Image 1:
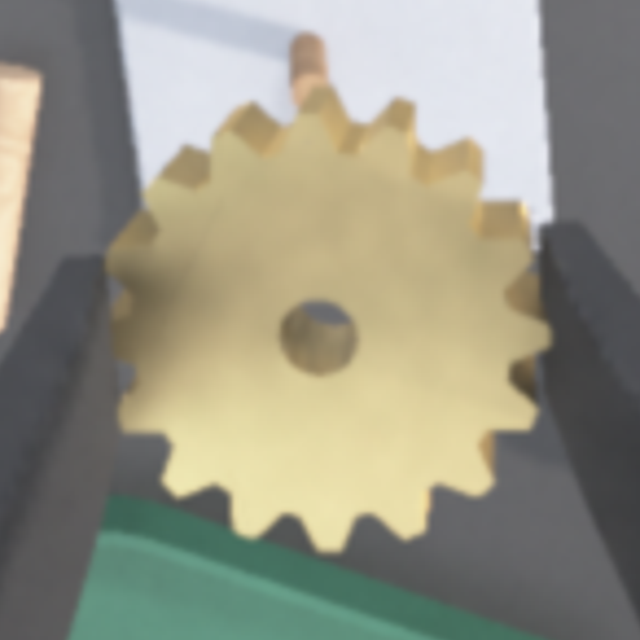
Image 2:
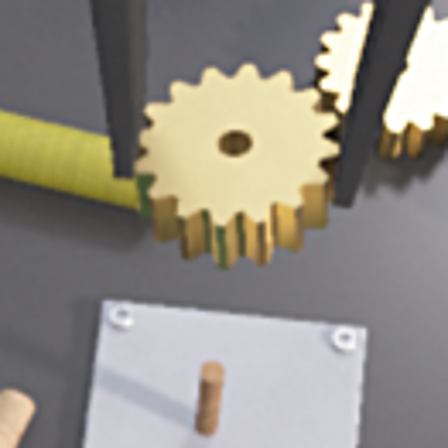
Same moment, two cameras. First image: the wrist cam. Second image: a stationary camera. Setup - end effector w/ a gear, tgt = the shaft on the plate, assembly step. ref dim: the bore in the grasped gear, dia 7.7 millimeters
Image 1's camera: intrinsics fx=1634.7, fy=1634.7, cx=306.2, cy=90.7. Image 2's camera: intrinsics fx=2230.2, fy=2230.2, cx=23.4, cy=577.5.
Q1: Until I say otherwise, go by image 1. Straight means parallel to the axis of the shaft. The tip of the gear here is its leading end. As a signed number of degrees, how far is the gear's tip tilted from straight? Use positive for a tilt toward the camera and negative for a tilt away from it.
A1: -5°
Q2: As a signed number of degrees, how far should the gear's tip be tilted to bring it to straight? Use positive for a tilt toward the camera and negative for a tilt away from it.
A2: +5°
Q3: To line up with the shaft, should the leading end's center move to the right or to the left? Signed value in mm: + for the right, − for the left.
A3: -0.9
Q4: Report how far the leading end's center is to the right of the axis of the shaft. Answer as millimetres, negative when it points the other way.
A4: +0.9
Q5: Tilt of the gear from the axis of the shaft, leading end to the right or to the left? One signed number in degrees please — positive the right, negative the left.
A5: +7
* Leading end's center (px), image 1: x=333, y=290
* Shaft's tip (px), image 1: x=310, y=93
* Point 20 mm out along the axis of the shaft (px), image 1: x=313, y=130
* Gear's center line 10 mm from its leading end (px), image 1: x=323, y=321
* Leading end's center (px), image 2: x=238, y=189
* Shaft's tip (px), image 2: x=212, y=371
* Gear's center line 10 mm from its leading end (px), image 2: x=235, y=158
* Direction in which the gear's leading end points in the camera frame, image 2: [0.13, 0.50, 0.86]
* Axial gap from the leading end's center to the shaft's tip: 79.7 mm
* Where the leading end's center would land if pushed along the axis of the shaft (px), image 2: x=216, y=371
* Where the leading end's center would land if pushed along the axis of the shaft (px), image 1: x=316, y=93
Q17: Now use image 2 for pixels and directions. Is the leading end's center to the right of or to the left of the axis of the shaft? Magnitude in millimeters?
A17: 0.9 mm right
